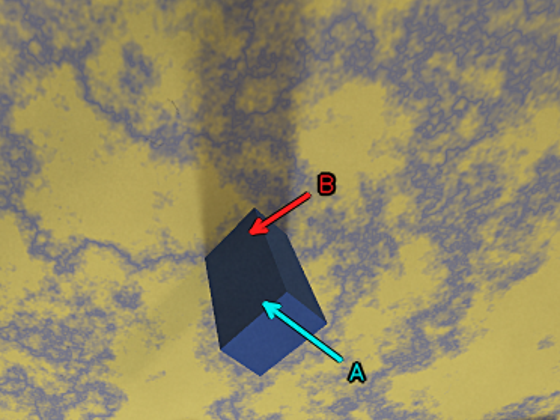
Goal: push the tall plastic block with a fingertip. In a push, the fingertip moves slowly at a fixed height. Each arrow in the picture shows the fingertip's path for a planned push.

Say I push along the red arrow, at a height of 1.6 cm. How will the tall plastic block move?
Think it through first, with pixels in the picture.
The push goes from (307, 195) to (252, 231).
In the picture, it goes mostly left.
The center of mass is at (257, 286). Projected to the push's height, it's at (249, 261).
The push's line passes above the center of mass.
Pushing left, above the center of mass, turns it counterclockwise.
Answer: It slides, and turns counterclockwise by about 35° (seen from above).
